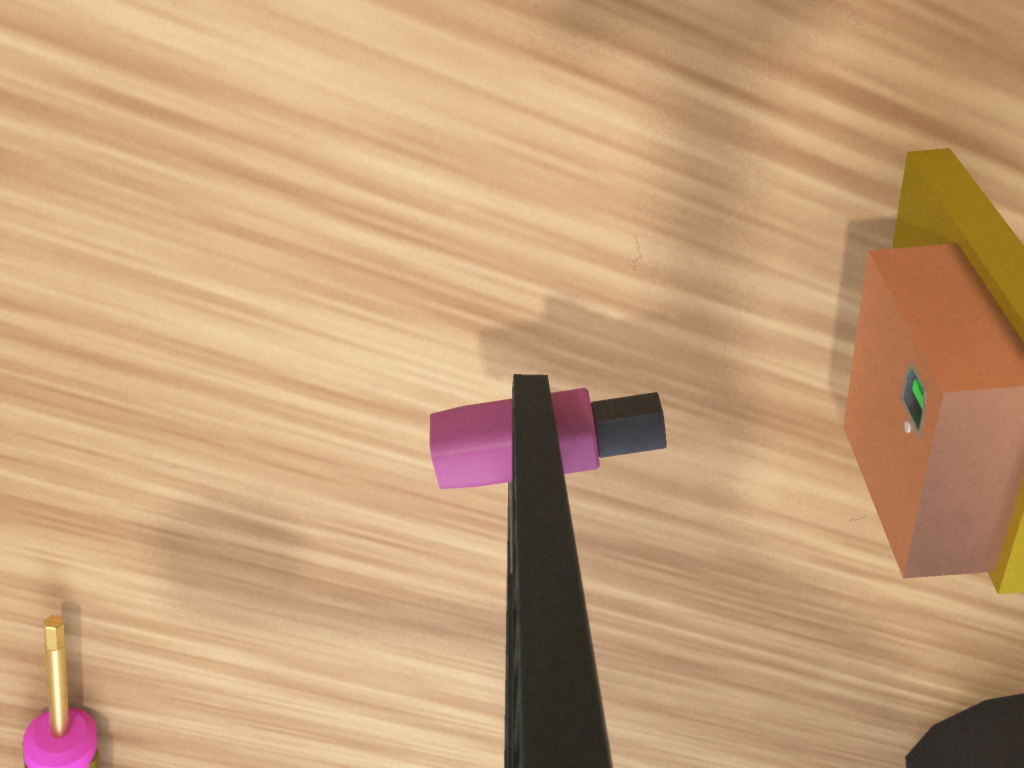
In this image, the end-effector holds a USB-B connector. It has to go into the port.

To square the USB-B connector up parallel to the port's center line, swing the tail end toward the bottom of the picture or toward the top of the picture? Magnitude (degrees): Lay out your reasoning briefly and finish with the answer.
Tip at (662, 417)
30 mm back along its center line: (493, 442)
If it were straight, that would be at (491, 431)
The difference has a component of 11.4 px toward the bottom of the picture
At about 5.67 px/mm, that's 11.4 / 5.67 = 2.0 mm
Its tail end leans asin(2.0 / 30) = 4° that way, so its tip points toward the top of the picture
Answer: Up, 4°
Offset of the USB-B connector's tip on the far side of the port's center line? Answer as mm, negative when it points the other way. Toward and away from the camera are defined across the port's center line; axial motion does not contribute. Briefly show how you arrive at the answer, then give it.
Tip at (662, 417), port at (914, 396)
Gap along the axis ≈ 42.4 mm
Pushed straight in, it lands at (907, 397)
Its miss has a component of 6.9 px to the far side
Scale that way ≈ 1.94 px/mm
Offset = 6.9 / 1.94 = 3.6 mm
Answer: 3.6
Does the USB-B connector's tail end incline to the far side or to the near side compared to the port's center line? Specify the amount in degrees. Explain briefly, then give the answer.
If it were straight, the USB-B connector would be seen about 85° from end-on
It's seen about 85° from end-on
Its tail end leans 85 - 85 = 0°
Answer: 0°
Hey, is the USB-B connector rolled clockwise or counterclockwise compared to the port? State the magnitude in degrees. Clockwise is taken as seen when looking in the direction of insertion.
Counterclockwise, 1°
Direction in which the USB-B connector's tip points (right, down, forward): [0.99, -0.15, -0.05]
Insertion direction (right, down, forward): [1.00, -0.08, -0.05]
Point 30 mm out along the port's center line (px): (736, 411)
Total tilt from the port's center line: 4°
